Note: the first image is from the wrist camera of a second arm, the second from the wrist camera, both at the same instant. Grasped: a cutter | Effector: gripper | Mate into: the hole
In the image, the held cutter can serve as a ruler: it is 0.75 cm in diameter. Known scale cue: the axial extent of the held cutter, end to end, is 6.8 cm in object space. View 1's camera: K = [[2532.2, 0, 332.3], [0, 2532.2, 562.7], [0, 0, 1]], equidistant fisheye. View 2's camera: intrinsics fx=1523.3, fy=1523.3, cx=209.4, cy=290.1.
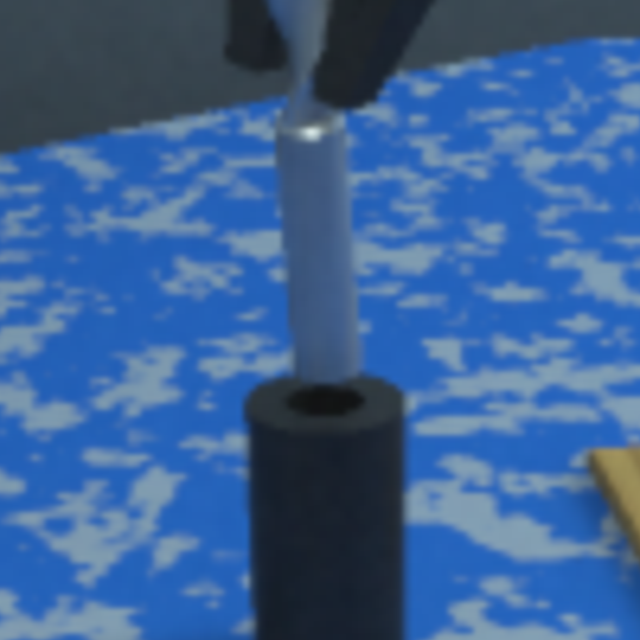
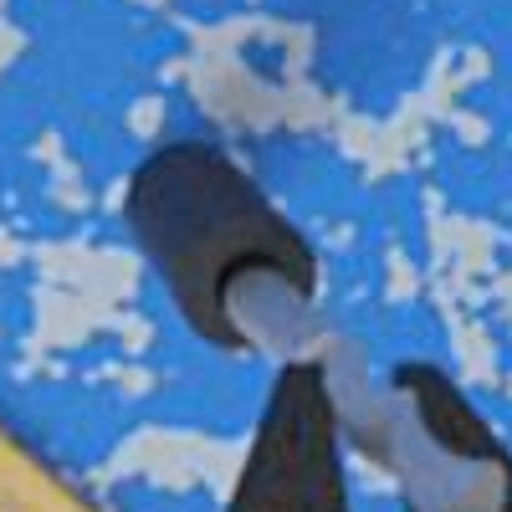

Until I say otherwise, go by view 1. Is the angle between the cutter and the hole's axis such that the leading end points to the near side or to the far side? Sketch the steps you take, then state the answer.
If it were straight, the cutter would be seen about 68° from end-on
It's seen about 61° from end-on
Its tail end leans 68 - 61 = 7° to the near side, so its leading end points to the far side
Final answer: Far side
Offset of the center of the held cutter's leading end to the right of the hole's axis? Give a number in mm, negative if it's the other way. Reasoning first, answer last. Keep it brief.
Leading end at (327, 372), hole at (325, 400)
Gap along the axis ≈ 3.1 mm
Pushed straight in, it lands at (328, 399)
Its miss has a component of 3.2 px right
Scale that way ≈ 9.16 px/mm
Offset = 3.2 / 9.16 = 0.3 mm
Final answer: 0.3
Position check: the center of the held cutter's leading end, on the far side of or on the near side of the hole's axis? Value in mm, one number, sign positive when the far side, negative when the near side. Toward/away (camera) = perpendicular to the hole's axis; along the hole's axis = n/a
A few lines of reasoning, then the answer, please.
View 1: leading end at (327, 372), hole at (325, 400)
View 2: leading end at (255, 297), hole at (248, 283)
Let g be the gap along the axis, d the offset away from view 1's camera, and s the offset to the right in view 1
s ≈ 0.4 mm
In view 1 it looks 3.0 mm out along the axis: 0.92 g + 0.39 d = 3.0
In view 2 it looks 1.8 mm out along the axis: 0.44 g + 0.9 d - 0.04 s = 1.8
Solving: g = 3.0 mm, d = 0.5 mm
Final answer: 0.5
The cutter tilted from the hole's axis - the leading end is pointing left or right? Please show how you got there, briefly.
Leading end at (327, 372)
30 mm back along its center line: (309, 120)
If it were straight, that would be at (322, 108)
The difference has a component of 13.4 px left
At about 9.65 px/mm, that's 13.4 / 9.65 = 1.4 mm
Its tail end leans asin(1.4 / 30) = 3° that way, so its leading end points right
Final answer: Right
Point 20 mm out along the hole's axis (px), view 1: (321, 227)
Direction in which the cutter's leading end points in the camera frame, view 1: [0.06, 0.83, 0.55]
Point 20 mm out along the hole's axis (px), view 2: (299, 348)
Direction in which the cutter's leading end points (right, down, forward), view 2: [-0.22, -0.24, 0.95]
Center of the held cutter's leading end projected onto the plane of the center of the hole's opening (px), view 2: (248, 288)
